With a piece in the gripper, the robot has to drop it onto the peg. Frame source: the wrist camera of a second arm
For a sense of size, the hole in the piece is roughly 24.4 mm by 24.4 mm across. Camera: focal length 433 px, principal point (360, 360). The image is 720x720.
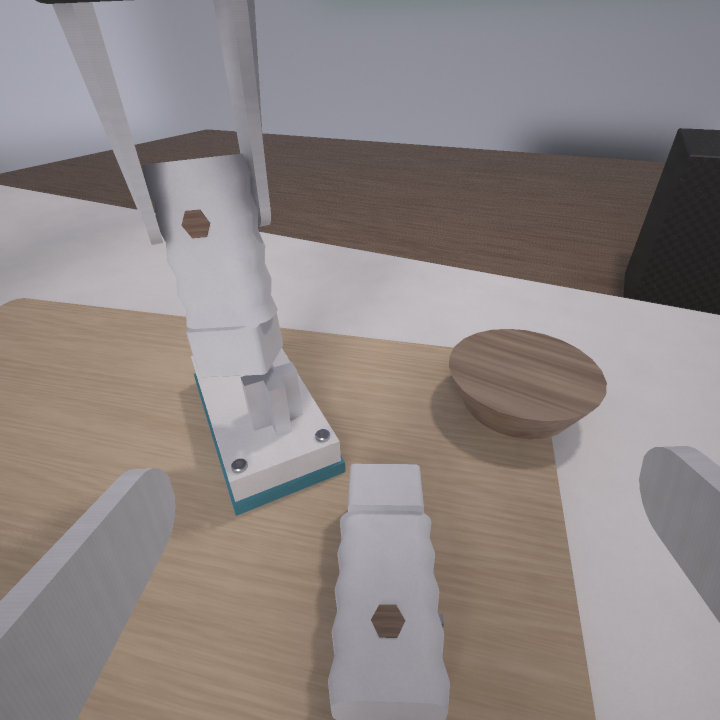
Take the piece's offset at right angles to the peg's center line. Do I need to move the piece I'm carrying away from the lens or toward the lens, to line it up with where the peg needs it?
I need to move it away from the lens.
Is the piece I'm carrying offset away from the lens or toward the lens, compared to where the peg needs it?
It's offset toward the lens.
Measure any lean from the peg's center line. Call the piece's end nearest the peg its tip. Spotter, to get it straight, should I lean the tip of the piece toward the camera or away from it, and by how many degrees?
Away from the camera, 10°
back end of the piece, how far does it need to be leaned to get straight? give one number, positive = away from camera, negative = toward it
-10°
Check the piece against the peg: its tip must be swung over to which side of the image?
Left
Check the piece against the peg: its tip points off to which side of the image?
Right
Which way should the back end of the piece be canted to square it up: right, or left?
It should be canted right.
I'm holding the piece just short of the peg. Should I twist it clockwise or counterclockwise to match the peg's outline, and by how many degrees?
Counterclockwise, 31 degrees.
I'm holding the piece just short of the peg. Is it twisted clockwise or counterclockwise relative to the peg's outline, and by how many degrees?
Clockwise, 31 degrees.
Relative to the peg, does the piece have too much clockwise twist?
Yes.
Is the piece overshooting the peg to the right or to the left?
left
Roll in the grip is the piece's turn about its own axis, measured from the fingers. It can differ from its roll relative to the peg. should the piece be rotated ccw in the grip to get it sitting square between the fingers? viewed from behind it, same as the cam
yes
